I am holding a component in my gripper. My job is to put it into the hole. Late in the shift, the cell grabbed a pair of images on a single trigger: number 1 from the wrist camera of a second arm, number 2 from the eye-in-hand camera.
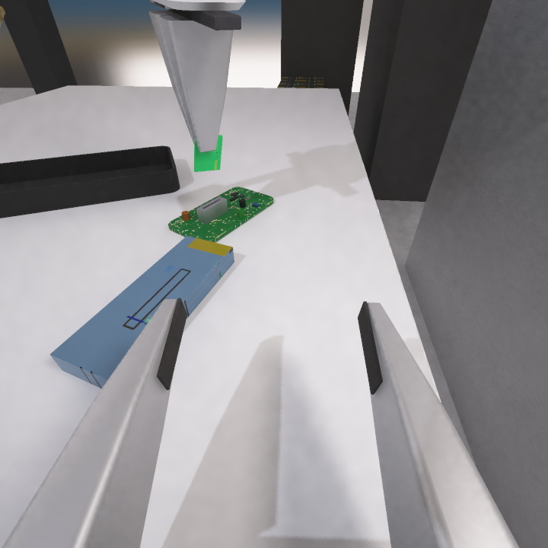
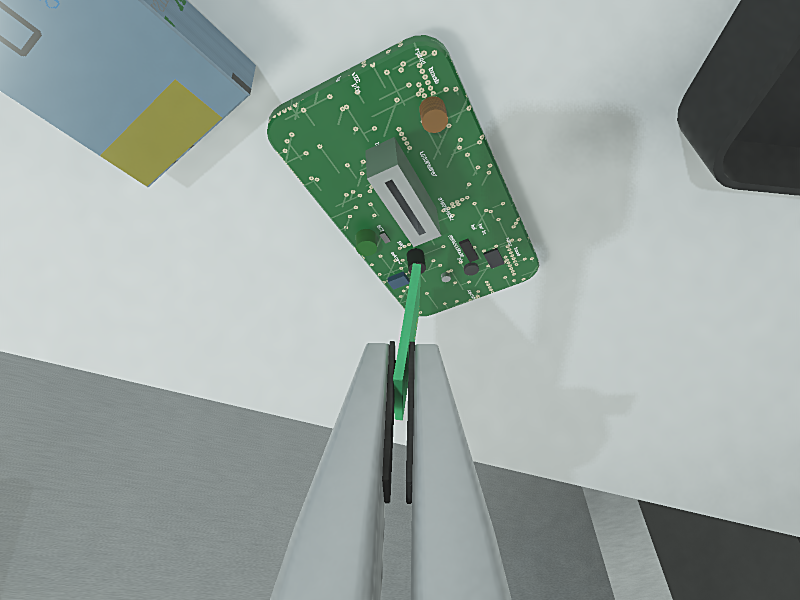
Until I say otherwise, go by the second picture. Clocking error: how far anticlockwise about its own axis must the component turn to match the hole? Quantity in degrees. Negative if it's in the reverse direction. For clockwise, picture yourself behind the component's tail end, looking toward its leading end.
26
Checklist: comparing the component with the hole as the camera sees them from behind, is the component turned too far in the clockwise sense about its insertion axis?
Yes
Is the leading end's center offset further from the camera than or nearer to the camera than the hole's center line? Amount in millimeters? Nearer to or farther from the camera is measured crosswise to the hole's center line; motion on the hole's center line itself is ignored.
0 mm
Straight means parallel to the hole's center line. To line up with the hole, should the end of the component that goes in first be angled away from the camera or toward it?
away
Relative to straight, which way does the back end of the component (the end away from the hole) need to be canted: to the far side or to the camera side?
Camera side
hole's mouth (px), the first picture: [211, 203]
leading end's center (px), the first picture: [207, 170]
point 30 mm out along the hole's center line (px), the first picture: [207, 173]
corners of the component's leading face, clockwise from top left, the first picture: [193, 170], [219, 168], [220, 169], [194, 172]
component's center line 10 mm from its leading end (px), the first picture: [207, 160]
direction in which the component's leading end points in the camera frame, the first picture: [-0.20, 0.66, 0.73]
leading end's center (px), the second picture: [416, 290]
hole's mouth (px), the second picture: [406, 208]
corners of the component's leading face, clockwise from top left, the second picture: [412, 262], [421, 263], [419, 314], [411, 313]
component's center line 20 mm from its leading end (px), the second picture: [405, 356]
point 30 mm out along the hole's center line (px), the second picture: [415, 281]
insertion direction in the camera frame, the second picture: [-0.08, -0.76, 0.64]
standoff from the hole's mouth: 33 mm
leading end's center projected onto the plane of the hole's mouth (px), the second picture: [406, 209]
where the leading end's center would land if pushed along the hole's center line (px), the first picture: [212, 203]
